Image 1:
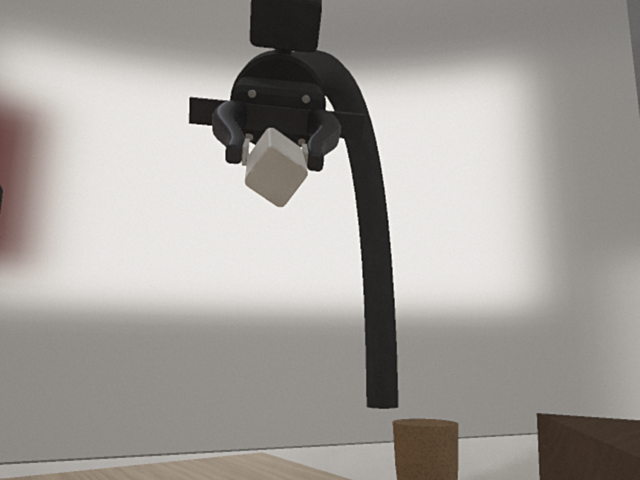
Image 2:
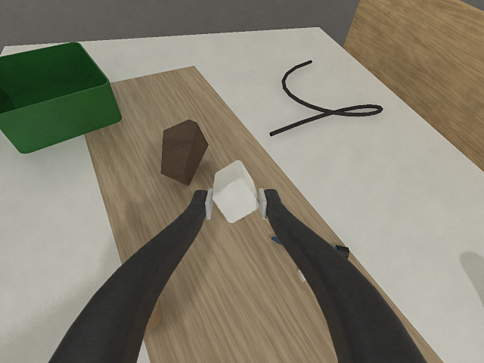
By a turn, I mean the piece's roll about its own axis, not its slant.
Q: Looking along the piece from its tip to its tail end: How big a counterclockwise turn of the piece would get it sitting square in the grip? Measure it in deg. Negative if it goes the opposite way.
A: 31

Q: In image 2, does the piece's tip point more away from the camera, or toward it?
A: Away
